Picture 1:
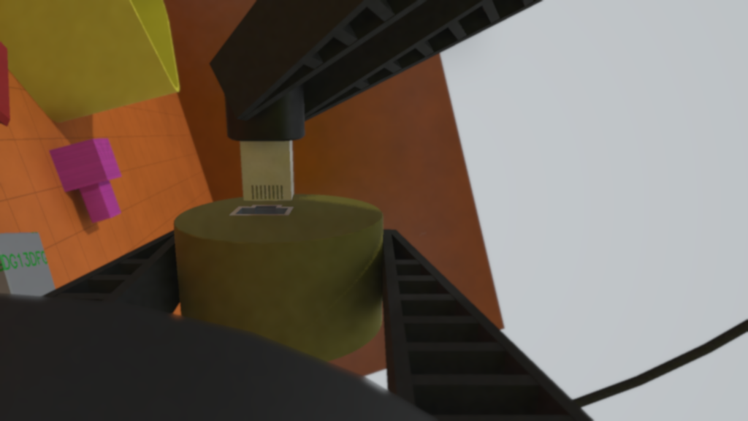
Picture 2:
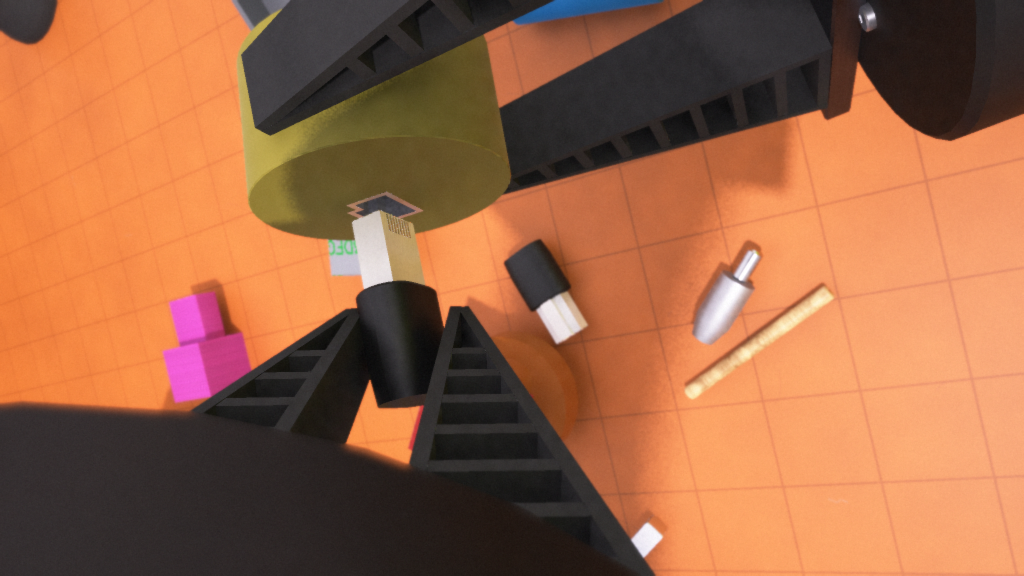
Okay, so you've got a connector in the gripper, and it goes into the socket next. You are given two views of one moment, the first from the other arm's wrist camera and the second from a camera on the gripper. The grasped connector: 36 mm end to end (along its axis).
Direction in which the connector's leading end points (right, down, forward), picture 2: [-0.22, -0.94, 0.27]
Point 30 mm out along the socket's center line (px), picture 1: [257, 88]
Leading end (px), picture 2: [383, 221]
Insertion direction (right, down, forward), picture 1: [0.00, 0.98, 0.22]

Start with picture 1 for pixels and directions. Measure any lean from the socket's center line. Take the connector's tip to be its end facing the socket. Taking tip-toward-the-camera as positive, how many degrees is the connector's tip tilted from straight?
-4 degrees
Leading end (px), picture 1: [269, 197]
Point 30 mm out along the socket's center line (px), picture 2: [406, 353]
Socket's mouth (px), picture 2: [386, 208]
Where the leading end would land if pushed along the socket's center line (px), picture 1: [270, 210]

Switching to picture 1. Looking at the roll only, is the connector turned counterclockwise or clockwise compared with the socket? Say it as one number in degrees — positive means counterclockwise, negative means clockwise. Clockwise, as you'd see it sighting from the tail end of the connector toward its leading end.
3
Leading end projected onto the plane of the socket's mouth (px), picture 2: [380, 205]
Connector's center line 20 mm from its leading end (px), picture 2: [401, 317]
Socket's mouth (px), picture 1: [262, 210]
